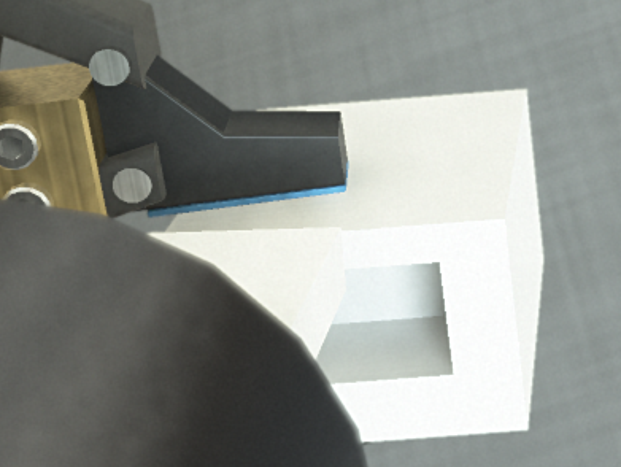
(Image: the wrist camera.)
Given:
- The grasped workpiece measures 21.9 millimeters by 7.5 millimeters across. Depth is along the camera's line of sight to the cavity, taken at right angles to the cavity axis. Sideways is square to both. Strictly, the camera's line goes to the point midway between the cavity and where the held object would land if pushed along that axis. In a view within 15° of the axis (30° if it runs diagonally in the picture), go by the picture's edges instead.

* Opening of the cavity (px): (324, 328)
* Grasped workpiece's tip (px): (245, 260)
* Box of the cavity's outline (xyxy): [192, 261, 453, 393]
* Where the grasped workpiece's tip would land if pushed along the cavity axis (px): (265, 225)
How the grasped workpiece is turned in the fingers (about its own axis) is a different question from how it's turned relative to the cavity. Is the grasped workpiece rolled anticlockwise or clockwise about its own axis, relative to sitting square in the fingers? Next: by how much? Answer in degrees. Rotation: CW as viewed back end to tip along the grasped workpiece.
Anticlockwise, 2°
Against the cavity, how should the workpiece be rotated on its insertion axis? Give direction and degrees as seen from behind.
Anticlockwise 3°
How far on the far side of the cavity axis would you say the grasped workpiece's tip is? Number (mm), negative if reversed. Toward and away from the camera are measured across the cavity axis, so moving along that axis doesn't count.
-9.4
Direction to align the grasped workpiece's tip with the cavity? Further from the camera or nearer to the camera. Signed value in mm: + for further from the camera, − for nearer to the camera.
9.4
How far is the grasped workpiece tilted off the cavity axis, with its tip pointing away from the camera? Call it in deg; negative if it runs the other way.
2
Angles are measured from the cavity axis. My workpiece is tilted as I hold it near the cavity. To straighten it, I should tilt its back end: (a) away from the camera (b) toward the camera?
a
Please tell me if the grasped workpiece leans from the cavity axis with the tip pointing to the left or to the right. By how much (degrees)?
Right, 1°
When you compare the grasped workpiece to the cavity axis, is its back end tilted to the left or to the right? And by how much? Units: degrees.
Left, 1°
